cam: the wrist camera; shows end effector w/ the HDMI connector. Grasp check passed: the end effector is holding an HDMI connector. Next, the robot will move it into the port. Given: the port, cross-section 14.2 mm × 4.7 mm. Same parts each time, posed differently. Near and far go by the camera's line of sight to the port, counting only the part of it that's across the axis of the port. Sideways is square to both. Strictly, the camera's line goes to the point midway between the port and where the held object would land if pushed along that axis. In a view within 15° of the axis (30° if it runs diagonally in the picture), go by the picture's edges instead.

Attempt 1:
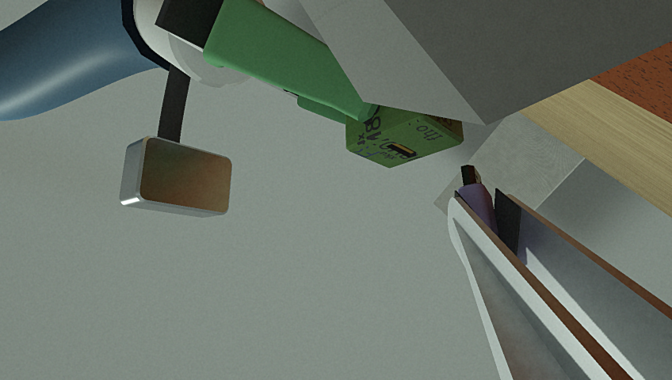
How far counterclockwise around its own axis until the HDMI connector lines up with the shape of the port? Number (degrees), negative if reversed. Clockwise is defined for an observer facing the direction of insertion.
12
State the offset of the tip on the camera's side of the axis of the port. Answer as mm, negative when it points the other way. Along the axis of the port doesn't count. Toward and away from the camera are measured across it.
-25.2
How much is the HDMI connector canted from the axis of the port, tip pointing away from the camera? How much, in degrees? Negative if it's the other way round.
7
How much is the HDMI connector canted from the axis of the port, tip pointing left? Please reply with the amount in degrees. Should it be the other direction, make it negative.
1
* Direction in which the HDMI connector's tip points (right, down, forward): [0.00, -0.90, 0.44]
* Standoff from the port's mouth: 1.3 mm

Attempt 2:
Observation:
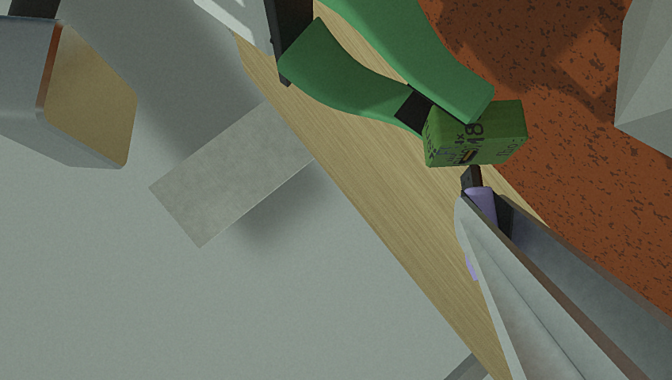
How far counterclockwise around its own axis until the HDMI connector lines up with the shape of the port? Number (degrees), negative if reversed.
0
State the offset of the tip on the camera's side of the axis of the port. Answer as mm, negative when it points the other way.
0.0
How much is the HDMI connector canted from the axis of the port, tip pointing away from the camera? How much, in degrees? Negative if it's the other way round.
0
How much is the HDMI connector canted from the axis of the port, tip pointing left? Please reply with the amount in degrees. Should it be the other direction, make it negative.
0
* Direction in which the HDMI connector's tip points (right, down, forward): [-0.05, -0.96, 0.28]
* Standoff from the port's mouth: 5.4 mm

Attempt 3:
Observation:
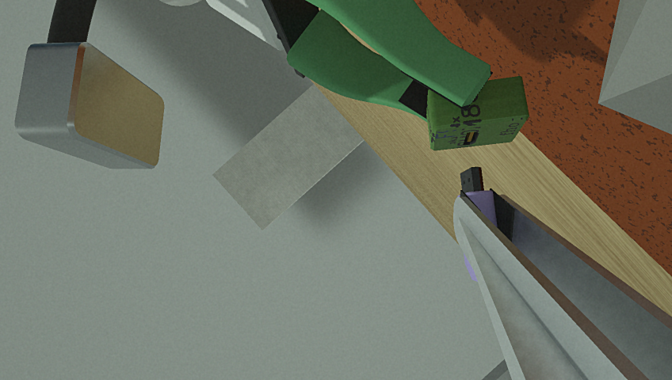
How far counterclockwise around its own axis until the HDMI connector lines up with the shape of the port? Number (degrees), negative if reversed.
9
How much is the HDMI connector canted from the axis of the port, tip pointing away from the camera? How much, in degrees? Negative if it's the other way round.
-8
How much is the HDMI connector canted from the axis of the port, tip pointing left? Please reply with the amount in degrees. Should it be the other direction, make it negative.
-1
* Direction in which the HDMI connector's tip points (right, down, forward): [-0.09, -0.99, 0.11]
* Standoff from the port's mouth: 12.4 mm

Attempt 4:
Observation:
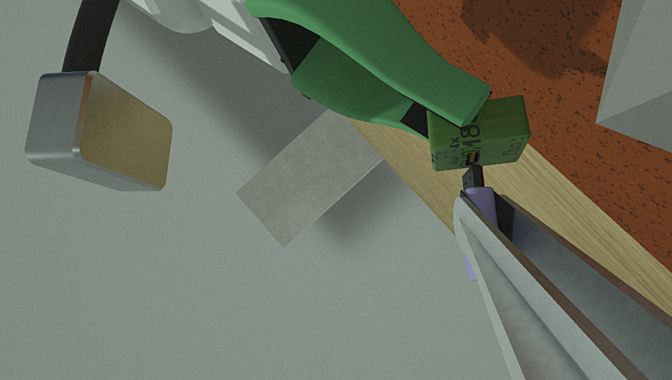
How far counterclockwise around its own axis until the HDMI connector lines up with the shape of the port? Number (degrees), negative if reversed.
12
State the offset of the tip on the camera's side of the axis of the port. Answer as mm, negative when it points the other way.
-4.9
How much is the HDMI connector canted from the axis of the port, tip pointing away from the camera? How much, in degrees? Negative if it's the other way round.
0
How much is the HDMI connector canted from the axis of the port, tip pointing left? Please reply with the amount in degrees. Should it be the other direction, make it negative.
-2
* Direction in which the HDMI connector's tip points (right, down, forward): [-0.02, -0.96, 0.27]
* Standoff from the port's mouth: 2.8 mm

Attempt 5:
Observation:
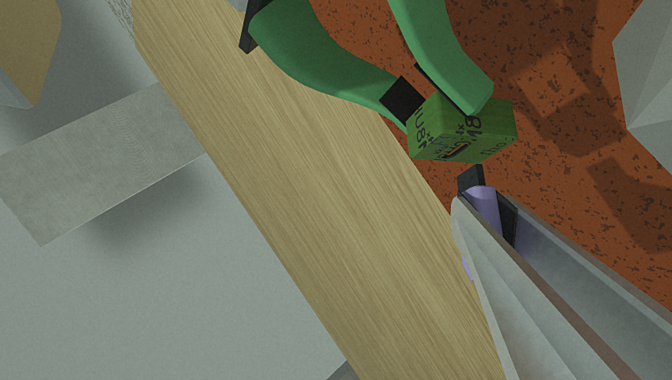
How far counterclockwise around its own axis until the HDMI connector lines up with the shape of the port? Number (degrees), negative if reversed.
-2
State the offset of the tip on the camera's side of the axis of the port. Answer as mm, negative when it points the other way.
-5.0
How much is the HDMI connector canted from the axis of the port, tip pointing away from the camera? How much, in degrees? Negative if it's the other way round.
1
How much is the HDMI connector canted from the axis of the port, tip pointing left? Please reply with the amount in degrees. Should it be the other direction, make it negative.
0
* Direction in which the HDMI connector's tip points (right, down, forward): [-0.03, -0.95, 0.32]
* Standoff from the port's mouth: 6.8 mm

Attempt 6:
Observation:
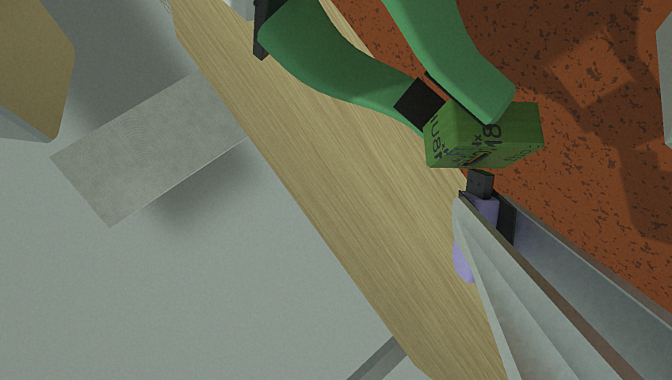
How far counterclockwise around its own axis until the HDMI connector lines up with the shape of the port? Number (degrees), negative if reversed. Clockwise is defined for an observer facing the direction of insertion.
-2
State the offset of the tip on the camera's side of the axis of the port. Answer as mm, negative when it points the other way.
-4.5
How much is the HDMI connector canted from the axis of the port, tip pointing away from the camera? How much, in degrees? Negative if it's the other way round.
-23
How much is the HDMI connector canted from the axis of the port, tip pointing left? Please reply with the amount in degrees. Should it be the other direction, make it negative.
-14
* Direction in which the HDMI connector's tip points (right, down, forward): [0.06, -0.97, -0.22]
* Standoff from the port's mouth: 3.5 mm

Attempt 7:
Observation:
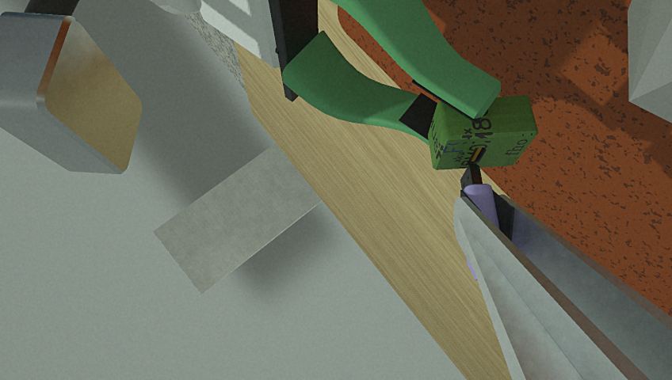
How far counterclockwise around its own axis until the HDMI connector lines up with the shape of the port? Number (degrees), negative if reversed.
0
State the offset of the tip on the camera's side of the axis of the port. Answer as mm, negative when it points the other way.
-6.0
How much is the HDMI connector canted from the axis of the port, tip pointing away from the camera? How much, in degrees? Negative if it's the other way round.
1
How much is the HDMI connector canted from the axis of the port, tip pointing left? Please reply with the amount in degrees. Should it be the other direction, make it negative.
-1
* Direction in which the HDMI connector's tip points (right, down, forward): [-0.03, -0.92, 0.40]
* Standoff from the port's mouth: 2.9 mm

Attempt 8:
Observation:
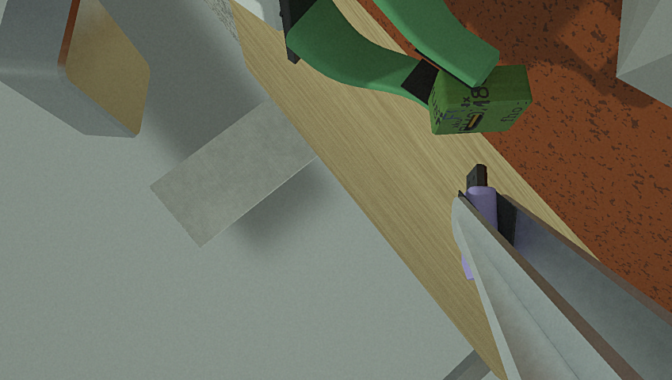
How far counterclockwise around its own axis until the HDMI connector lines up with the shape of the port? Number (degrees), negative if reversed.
0
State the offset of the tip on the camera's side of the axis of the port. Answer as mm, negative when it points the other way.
0.7
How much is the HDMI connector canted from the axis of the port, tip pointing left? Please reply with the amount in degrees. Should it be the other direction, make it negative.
-6
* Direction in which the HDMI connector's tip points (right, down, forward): [0.07, -0.96, 0.28]
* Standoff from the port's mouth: 20.2 mm
